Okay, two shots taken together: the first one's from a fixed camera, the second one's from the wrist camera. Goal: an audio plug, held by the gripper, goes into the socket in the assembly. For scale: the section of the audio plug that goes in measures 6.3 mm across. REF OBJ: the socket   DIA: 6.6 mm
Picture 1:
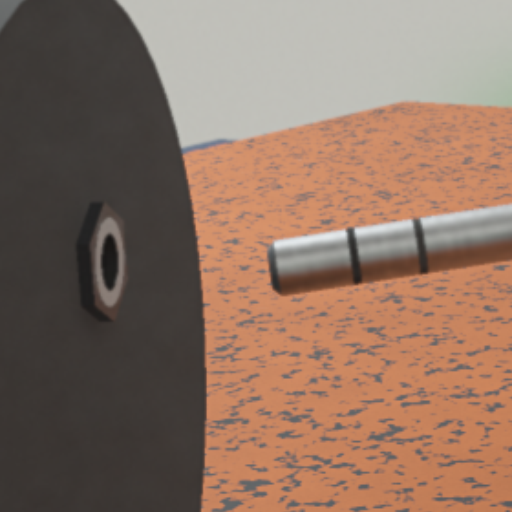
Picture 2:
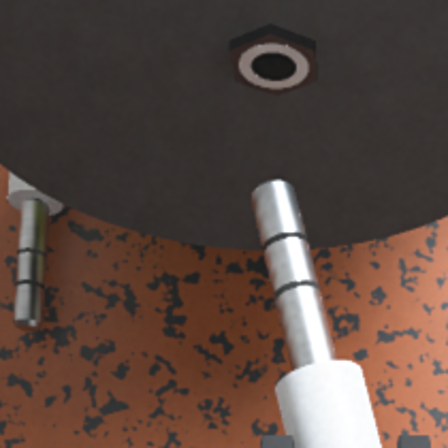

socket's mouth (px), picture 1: (109, 262)
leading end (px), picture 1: (269, 269)
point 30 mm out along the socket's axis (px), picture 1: (372, 254)
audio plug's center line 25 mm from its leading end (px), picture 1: (489, 235)
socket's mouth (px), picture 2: (273, 66)
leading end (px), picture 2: (271, 189)
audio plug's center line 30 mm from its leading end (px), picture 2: (318, 380)
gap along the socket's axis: 18.3 mm
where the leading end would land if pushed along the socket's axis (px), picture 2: (273, 72)
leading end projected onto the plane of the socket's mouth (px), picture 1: (110, 274)
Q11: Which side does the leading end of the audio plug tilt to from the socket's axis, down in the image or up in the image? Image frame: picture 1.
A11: down
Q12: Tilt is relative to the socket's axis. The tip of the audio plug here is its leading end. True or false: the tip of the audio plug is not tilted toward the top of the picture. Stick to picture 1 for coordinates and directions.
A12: True
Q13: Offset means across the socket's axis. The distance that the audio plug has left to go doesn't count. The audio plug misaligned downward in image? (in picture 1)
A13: Yes
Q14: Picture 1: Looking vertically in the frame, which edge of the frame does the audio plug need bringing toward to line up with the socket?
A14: The top edge
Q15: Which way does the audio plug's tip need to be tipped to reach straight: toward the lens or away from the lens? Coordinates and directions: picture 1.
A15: Away from the lens, by 12°.
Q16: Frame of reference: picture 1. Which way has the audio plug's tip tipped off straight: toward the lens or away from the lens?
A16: Toward the lens, by 12°.
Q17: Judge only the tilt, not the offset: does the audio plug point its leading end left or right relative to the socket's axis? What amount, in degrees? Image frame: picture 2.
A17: left, 13°
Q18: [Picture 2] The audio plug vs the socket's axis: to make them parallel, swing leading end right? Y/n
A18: yes
